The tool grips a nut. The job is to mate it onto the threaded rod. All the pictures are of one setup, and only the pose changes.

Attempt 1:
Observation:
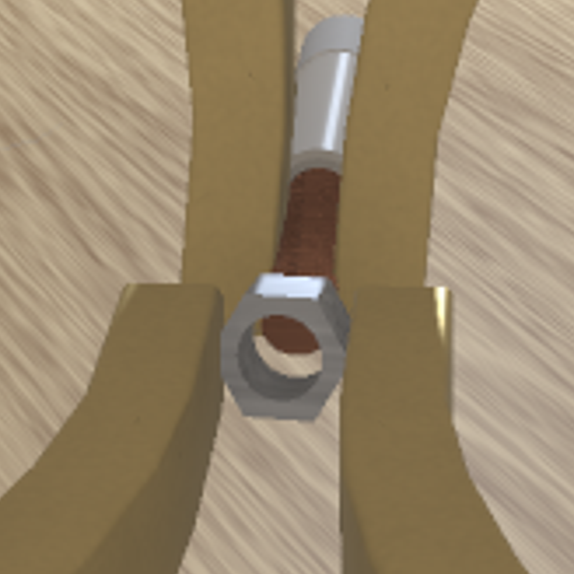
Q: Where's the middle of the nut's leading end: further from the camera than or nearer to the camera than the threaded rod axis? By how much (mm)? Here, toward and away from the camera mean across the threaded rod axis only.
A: 0 mm
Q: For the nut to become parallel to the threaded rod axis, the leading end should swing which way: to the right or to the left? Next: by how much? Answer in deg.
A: left, 10 deg
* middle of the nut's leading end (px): (294, 335)

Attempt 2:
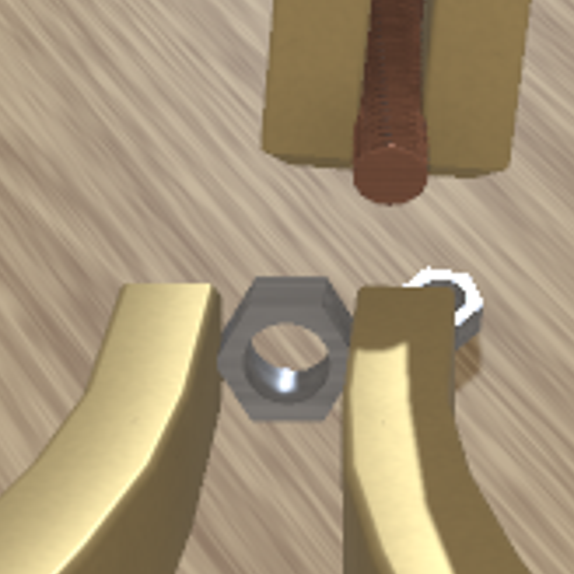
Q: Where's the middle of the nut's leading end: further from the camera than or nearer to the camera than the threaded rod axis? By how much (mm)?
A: further, 14 mm
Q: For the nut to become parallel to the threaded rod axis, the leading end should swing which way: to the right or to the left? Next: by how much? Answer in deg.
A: left, 4 deg
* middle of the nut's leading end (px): (292, 331)

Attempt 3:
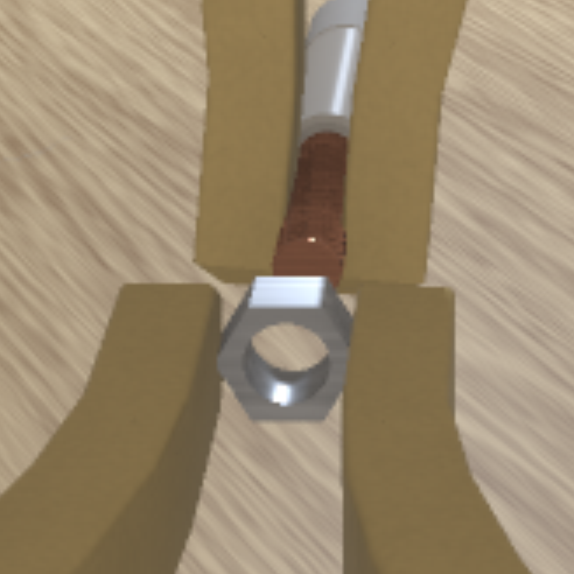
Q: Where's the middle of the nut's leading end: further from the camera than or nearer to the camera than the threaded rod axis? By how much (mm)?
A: 0 mm
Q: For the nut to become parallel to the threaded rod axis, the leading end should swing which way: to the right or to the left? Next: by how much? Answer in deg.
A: 0 deg
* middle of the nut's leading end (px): (292, 331)

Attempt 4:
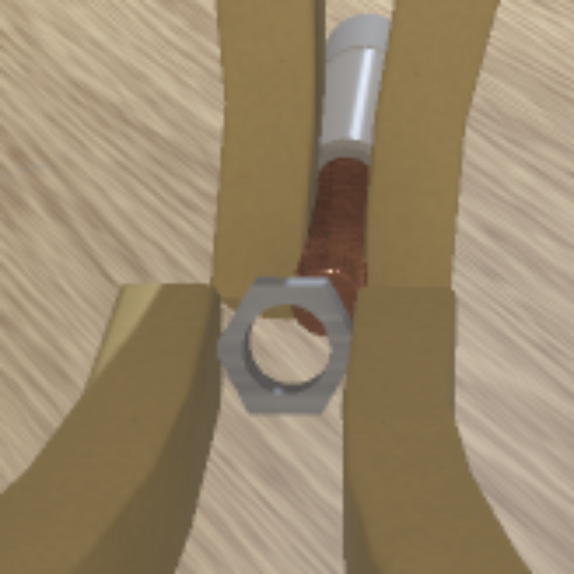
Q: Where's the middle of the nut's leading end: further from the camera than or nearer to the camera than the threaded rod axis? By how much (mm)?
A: further, 1 mm
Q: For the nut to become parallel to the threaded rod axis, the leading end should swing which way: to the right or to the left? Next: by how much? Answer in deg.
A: left, 3 deg
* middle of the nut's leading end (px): (292, 339)

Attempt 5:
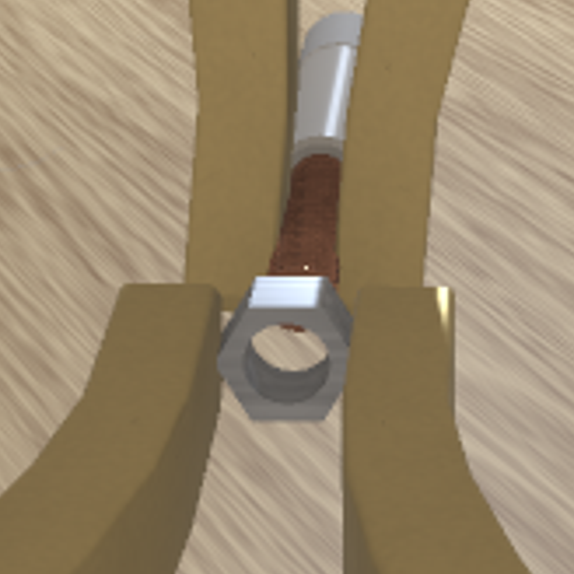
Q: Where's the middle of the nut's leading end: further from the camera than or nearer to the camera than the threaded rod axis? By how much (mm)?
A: 0 mm
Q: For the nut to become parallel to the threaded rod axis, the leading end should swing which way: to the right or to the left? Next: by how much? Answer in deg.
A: 0 deg
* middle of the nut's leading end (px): (292, 331)
